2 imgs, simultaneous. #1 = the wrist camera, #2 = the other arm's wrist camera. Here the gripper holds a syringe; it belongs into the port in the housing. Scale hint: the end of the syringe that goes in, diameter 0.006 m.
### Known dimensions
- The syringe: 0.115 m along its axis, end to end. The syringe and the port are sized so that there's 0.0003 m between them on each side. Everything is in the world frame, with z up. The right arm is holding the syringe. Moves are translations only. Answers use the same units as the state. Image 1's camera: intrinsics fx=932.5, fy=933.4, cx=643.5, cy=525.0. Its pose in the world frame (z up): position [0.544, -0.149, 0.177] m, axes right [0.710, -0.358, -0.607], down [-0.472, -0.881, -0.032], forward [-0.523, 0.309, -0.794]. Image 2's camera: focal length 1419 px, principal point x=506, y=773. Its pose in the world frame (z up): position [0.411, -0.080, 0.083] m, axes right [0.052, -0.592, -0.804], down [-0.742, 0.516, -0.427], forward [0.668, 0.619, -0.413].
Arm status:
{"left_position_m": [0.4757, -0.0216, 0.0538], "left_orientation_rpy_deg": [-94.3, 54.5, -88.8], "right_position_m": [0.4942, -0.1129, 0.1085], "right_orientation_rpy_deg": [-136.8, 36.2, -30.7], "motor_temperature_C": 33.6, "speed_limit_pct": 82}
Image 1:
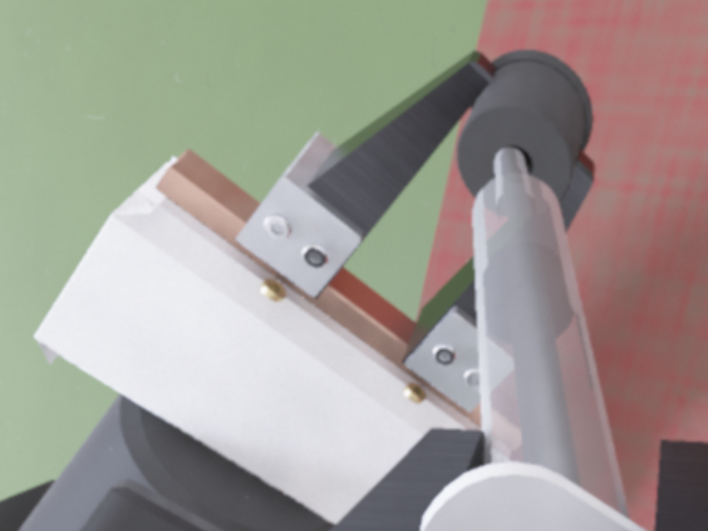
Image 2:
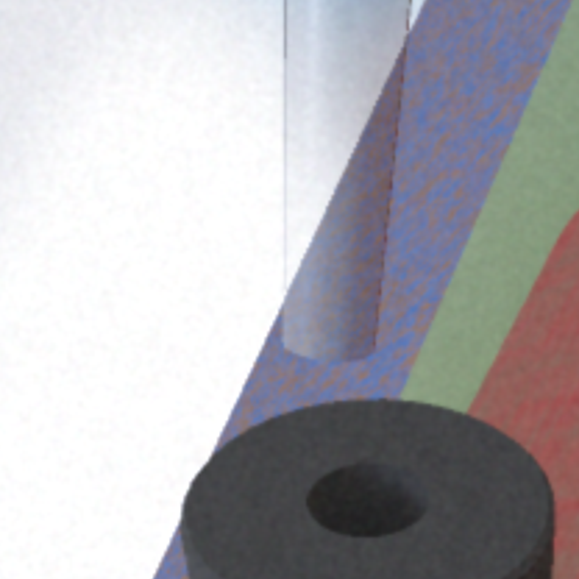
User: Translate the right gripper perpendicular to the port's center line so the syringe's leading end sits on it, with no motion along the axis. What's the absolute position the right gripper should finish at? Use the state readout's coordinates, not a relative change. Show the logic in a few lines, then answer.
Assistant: Now at [0.4942, -0.1129, 0.1085]
Move by [-0.0031, -0.0012, -0.0016]
x: 0.4942 - 0.0031 = 0.4911
y: -0.1129 - 0.0012 = -0.1141
z: 0.1085 - 0.0016 = 0.1069
=> [0.4911, -0.1141, 0.1069]
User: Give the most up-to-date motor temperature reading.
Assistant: 33.6 C
